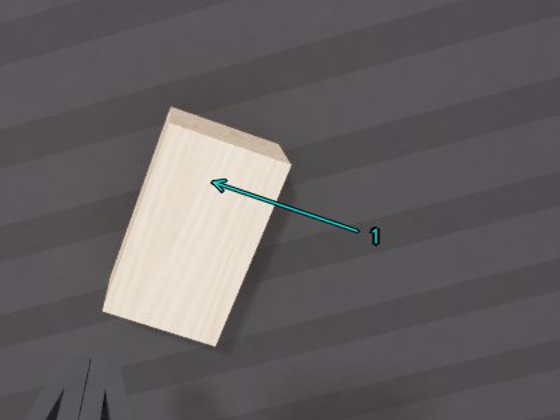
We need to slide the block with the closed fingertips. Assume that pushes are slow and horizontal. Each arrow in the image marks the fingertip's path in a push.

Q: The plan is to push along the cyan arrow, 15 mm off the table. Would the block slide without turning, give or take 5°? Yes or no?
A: No
